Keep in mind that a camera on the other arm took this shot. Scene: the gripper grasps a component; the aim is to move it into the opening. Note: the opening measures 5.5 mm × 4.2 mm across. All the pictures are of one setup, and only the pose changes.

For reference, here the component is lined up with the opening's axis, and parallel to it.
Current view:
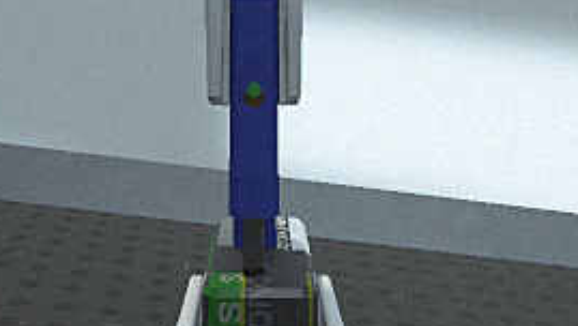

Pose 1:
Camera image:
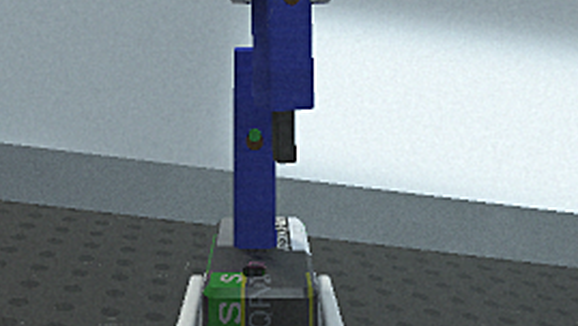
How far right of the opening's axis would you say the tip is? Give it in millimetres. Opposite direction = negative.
5.7

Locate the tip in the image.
(284, 160)

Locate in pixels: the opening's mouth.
(254, 271)

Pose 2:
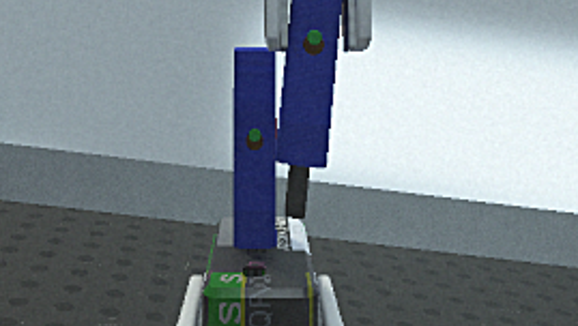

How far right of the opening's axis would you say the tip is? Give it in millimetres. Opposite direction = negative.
7.5

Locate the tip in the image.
(294, 214)

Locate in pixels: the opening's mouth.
(254, 271)

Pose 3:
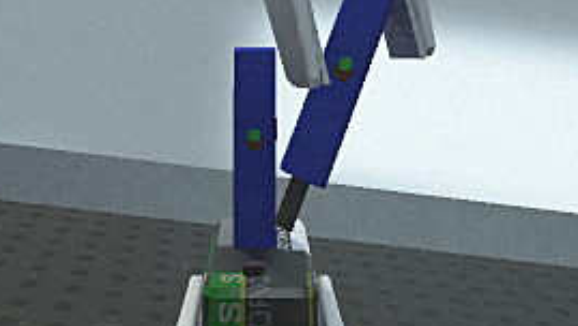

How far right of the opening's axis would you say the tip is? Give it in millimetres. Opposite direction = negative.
5.5

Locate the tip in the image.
(283, 225)

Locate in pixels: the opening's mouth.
(254, 271)
